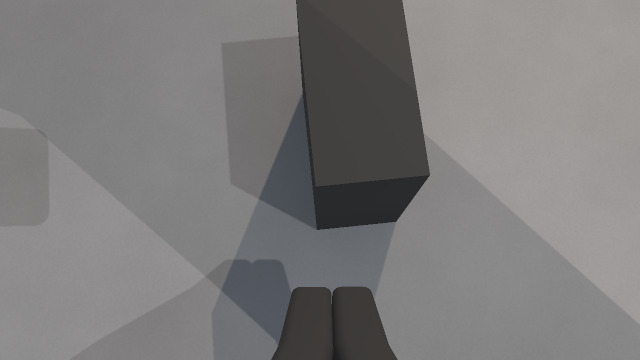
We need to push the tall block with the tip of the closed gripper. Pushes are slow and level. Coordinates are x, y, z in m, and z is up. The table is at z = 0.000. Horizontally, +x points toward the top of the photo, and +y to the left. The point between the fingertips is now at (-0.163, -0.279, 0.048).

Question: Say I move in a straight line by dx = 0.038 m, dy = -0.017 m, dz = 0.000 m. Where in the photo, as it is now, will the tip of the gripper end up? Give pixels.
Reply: (396, 173)

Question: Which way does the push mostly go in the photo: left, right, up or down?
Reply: up

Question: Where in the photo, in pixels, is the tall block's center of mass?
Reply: (352, 125)

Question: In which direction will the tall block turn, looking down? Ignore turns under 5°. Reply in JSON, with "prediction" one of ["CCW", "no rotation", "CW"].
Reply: {"prediction": "CCW"}
